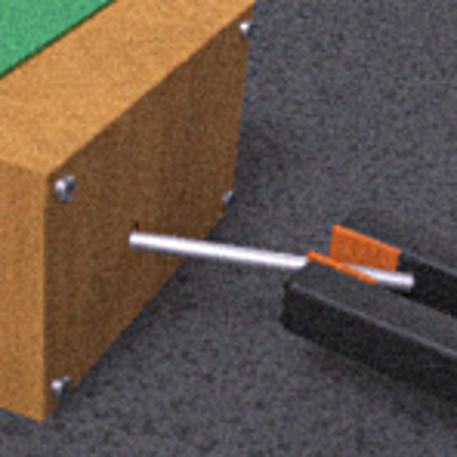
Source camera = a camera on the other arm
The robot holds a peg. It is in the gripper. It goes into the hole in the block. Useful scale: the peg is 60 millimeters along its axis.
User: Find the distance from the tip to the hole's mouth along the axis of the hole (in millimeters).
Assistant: 0.8 mm
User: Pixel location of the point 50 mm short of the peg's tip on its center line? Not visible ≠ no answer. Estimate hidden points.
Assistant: (366, 276)
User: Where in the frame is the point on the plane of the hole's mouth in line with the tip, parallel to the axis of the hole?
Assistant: (128, 238)
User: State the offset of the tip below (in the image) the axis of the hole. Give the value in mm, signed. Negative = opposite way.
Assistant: 1.6
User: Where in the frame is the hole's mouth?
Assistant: (135, 233)
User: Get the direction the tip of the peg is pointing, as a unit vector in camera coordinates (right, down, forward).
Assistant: [-0.99, -0.15, -0.07]
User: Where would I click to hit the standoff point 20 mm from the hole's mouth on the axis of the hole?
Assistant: (221, 262)
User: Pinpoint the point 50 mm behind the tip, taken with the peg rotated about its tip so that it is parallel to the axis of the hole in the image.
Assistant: (354, 314)
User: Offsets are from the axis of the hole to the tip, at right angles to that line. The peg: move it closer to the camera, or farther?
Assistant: Farther
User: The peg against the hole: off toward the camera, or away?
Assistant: toward the camera
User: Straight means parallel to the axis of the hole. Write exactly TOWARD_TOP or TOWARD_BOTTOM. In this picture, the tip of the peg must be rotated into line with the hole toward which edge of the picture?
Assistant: TOWARD_TOP
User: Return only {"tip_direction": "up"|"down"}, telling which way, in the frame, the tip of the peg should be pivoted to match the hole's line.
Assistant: {"tip_direction": "up"}
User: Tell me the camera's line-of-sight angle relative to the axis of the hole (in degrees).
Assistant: 69°
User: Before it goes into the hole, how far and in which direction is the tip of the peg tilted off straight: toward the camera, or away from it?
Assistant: 15° toward the camera
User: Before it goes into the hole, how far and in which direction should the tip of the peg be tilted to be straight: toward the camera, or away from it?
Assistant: 15° away from the camera
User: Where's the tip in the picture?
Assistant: (131, 239)
